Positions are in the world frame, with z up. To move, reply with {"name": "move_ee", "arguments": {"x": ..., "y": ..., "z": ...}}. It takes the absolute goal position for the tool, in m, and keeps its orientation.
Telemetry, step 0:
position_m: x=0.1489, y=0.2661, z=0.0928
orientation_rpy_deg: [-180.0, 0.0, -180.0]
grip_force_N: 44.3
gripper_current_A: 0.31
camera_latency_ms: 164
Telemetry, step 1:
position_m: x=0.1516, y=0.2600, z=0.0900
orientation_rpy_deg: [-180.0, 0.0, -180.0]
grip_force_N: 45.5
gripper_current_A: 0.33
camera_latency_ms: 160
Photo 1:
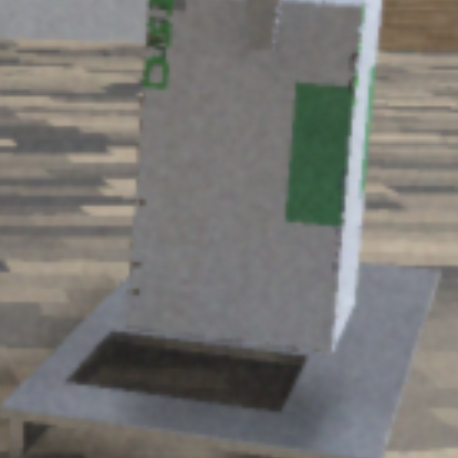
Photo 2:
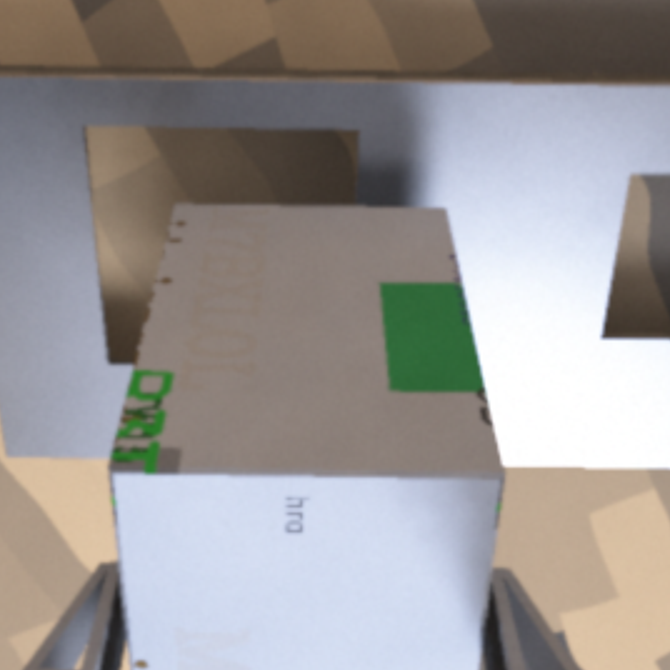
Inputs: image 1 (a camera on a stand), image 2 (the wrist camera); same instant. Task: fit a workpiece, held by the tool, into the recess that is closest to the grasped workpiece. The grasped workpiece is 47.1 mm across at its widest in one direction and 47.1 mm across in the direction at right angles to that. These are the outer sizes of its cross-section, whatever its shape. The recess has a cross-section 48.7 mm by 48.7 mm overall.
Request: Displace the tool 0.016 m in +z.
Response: {"name": "move_ee", "arguments": {"x": 0.1516, "y": 0.2600, "z": 0.1060}}
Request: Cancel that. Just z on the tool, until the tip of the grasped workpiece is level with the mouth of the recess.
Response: {"name": "move_ee", "arguments": {"x": 0.1516, "y": 0.2600, "z": 0.0802}}
